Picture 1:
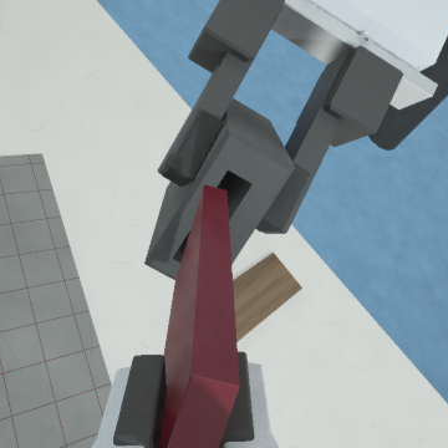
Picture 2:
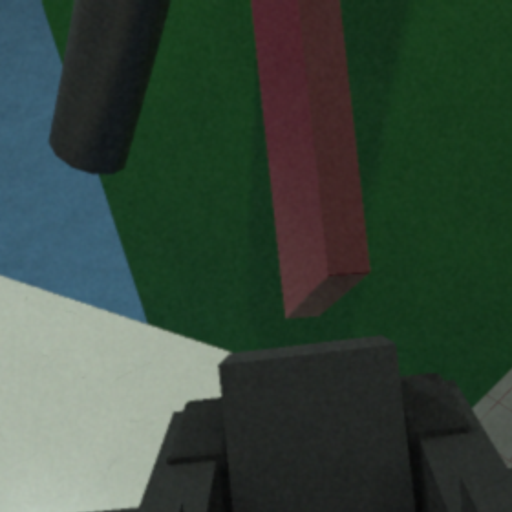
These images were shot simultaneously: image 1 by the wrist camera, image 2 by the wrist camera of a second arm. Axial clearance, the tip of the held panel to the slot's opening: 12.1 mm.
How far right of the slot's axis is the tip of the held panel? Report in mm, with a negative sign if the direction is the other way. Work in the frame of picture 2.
2.6
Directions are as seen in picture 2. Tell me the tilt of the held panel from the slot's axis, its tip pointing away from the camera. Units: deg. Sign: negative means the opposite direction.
0
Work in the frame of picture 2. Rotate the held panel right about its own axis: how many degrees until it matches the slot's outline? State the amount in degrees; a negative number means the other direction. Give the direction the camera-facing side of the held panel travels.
-15
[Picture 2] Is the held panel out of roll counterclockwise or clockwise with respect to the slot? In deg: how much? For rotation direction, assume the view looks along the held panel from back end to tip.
15° counterclockwise
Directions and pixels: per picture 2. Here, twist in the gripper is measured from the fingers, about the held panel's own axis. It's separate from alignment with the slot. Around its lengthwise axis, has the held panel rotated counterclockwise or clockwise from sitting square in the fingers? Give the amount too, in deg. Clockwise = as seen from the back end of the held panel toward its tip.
18° clockwise
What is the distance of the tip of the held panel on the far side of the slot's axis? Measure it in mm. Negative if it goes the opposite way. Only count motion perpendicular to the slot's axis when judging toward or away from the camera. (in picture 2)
2.0
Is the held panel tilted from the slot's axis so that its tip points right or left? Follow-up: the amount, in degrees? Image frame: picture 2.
0°
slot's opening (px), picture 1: [211, 221]
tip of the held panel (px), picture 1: [200, 237]
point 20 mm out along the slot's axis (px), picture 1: [211, 247]
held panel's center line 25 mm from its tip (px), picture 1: [197, 276]
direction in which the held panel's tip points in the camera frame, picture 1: [-0.02, -0.23, 0.97]
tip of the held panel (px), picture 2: [323, 298]
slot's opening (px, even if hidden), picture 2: [315, 366]
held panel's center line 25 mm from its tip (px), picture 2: [307, 158]
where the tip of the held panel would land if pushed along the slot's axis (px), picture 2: [331, 366]
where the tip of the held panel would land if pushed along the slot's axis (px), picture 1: [201, 222]
